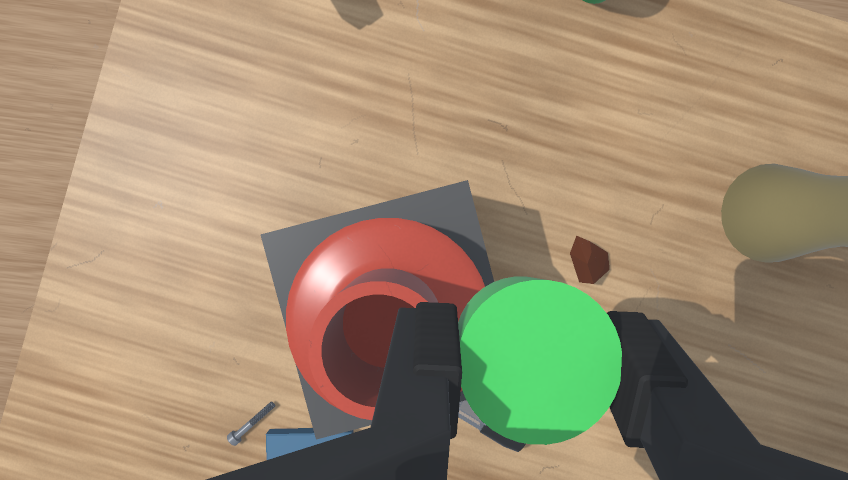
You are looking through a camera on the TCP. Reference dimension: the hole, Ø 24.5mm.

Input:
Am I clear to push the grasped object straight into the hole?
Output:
Not yet. Shift the grasped object 27.0 mm to the left and 5.8 mm toward the bottom of the picture. Then slide it straight in.
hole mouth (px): (378, 351)
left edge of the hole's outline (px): (321, 351)
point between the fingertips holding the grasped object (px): (526, 338)
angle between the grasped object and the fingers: 23°
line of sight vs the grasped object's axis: 12°
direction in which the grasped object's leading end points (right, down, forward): [-0.01, -0.01, 1.00]
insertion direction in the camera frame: [-0.01, -0.03, 1.00]
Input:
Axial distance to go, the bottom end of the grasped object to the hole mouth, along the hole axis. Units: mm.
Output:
Can't tell exactly when looking along the axis: roughly 1 to 15 mm. A look from the side would help.
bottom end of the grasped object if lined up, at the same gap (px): (377, 354)
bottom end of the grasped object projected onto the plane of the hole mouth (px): (503, 323)
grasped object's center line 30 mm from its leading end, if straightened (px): (533, 360)
